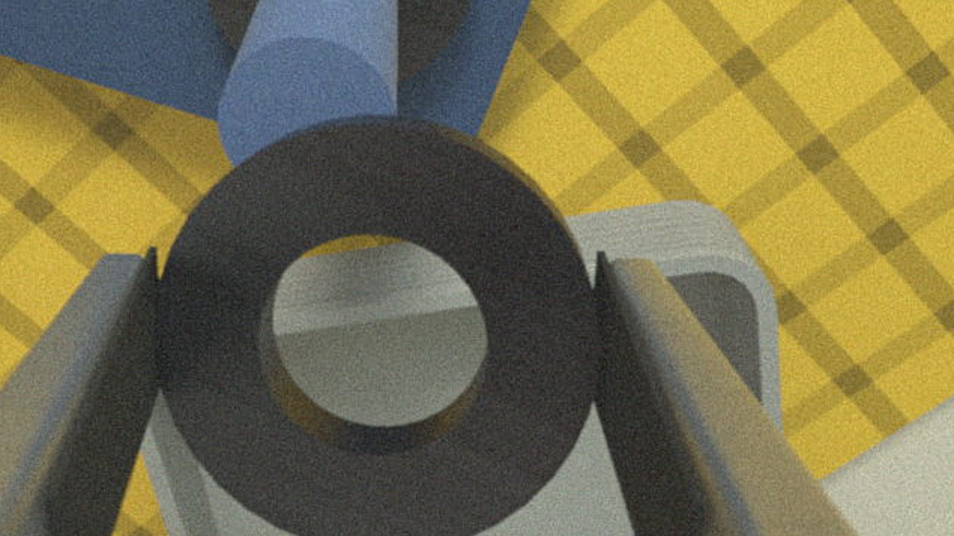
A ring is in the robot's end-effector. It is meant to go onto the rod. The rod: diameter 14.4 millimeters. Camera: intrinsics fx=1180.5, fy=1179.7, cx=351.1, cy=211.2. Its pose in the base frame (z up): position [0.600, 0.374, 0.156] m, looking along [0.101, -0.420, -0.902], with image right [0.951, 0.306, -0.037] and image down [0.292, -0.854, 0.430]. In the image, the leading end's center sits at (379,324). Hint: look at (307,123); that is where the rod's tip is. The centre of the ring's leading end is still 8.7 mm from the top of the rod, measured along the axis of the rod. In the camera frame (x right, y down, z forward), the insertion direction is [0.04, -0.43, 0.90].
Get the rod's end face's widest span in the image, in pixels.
179 px

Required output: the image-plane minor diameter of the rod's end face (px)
166 px

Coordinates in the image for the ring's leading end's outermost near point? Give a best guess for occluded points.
(407,116)

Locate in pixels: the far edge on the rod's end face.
(300,203)

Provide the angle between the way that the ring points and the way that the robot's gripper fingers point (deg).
13.0 degrees

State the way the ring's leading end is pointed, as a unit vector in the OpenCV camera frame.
[0.13, -0.20, 0.97]

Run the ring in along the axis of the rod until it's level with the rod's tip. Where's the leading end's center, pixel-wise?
(381,271)

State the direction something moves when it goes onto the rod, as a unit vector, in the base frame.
[0.00, 0.00, -1.00]

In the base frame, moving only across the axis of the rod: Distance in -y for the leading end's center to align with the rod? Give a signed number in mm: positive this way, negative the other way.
-11

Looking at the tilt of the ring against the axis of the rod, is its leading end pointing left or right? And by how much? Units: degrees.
right, 6.4 degrees

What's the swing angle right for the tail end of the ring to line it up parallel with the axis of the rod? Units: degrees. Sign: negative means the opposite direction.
+6.4

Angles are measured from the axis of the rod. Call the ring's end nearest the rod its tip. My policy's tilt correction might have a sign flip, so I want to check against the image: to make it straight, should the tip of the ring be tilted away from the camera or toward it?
The tip should be tilted toward the camera.

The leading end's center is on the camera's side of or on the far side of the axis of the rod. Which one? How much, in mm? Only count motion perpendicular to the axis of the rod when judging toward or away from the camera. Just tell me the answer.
far side, 13 mm

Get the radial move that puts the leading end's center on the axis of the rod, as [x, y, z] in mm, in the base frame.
[-9.9, 10.9, 0.0]

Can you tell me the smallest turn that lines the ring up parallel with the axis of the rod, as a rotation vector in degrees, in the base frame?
[11, 9, 0]

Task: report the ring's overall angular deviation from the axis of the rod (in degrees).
14.5 degrees
